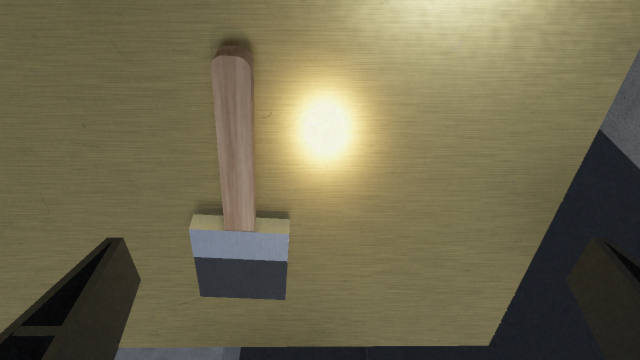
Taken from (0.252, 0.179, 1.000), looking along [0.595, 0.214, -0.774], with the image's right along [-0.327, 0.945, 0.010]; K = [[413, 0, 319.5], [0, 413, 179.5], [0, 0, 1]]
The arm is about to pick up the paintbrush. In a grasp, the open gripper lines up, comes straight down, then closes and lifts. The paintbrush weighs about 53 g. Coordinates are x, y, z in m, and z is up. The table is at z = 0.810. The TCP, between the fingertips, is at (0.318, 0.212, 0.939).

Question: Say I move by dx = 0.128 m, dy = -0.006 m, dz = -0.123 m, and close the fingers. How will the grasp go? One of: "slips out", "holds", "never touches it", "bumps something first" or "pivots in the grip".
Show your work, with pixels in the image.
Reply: Open fingertips: (176, 231) and (336, 231)
Their height above the table: 0.006 m
Way in: clear.
The fingers overlap it by 0.007 m from their tips.
Width at the pads: 0.061 m
Once gripped, the pads press on it head-on.
Weight: about 53 g
Center of mass: (240, 227), 0.002 m horizontally from the middle of where it's gripped
The pads can hold that.
Answer: holds
